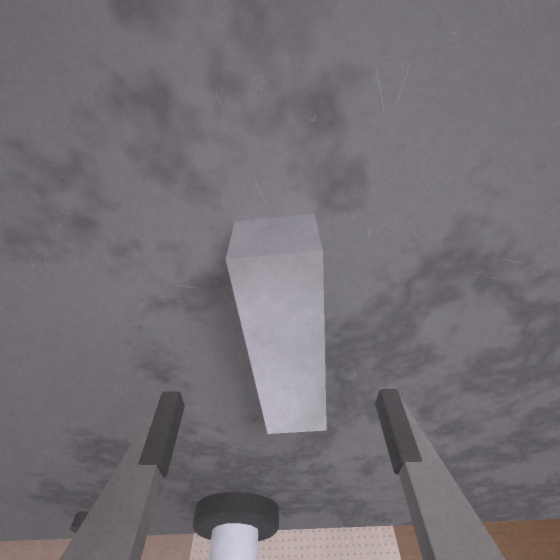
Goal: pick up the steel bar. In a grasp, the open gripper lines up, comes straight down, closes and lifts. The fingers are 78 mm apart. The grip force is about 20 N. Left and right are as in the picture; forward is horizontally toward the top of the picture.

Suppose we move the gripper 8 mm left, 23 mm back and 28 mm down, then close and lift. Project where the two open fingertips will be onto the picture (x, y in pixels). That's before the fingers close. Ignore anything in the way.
(188, 375) and (338, 374)

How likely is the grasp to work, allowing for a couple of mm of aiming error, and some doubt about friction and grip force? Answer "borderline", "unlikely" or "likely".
borderline

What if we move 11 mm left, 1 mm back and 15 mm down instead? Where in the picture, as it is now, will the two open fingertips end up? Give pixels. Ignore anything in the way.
(167, 370) and (343, 368)
